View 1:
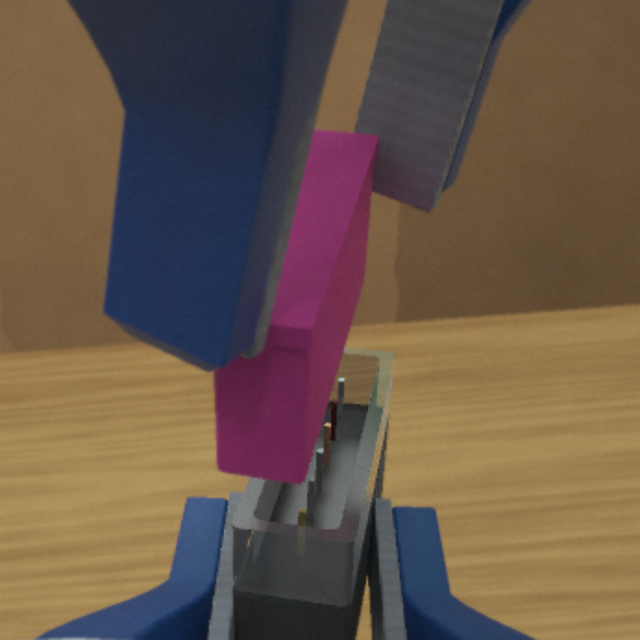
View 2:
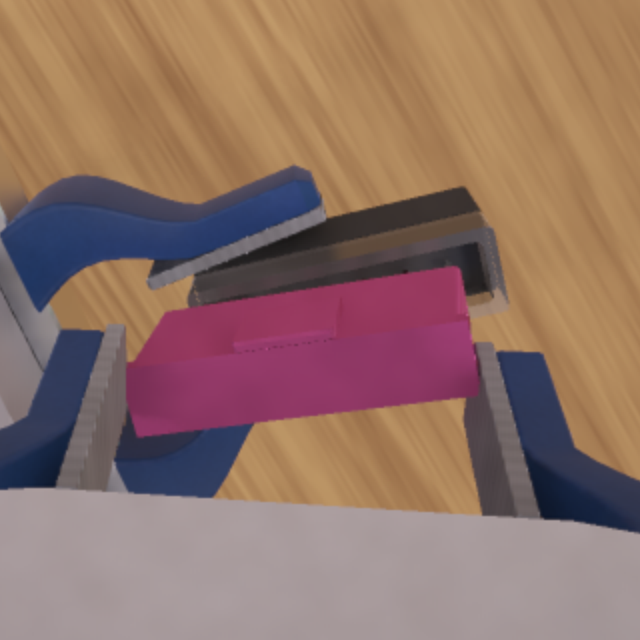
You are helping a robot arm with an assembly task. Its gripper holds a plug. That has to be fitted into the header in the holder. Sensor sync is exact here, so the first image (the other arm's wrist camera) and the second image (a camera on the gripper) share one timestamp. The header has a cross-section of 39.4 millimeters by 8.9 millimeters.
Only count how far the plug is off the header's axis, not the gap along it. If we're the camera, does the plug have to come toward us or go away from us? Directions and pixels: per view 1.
away from us

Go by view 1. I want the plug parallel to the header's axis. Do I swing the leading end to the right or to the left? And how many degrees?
0.2 degrees right

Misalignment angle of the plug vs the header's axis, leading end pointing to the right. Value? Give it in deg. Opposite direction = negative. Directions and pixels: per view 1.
-0.2

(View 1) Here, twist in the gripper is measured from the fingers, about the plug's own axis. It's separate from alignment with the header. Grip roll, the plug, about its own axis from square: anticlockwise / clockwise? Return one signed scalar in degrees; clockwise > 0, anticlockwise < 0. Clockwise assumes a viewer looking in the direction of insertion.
-15.3

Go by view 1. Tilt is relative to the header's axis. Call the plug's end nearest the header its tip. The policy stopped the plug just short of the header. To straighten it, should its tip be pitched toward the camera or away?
Its tip should be pitched toward the camera.

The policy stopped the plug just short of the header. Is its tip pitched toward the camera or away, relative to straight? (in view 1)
Its tip is pitched away from the camera.
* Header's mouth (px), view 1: (324, 426)
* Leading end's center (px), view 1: (299, 363)
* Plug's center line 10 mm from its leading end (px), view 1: (302, 282)
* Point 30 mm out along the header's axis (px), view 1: (337, 171)
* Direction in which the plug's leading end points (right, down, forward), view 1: [0.03, 0.77, 0.63]
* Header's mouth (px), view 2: (345, 302)
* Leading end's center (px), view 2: (312, 318)
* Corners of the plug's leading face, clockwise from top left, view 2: (162, 311), (459, 264), (471, 327), (178, 368)
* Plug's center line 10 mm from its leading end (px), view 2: (301, 352)
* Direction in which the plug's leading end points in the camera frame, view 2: [0.22, -0.33, 0.92]
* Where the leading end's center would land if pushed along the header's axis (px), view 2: (311, 293)
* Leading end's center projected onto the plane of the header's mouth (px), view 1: (297, 442)

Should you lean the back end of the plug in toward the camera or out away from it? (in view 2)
toward

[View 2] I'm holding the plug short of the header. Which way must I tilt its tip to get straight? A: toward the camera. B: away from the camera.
B
